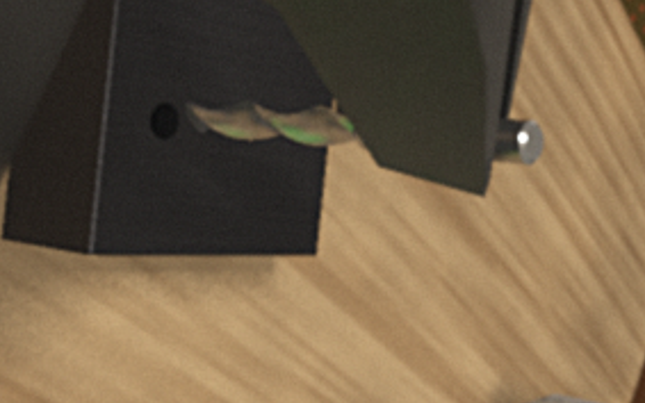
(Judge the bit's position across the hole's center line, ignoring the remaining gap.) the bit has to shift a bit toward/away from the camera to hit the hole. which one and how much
away, 2 mm

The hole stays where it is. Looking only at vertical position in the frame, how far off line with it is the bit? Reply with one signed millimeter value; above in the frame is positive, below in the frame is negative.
+1 mm
